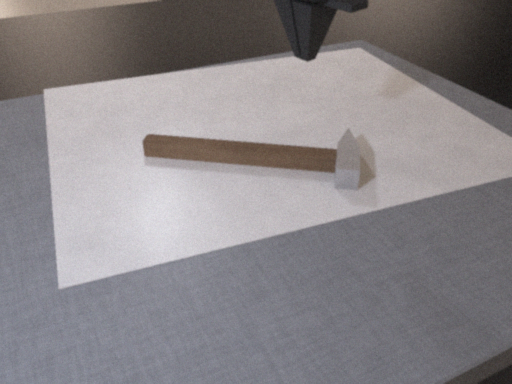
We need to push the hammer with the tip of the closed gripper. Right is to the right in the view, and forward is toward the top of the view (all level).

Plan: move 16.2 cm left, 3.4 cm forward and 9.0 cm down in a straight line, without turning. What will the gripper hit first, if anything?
Nothing
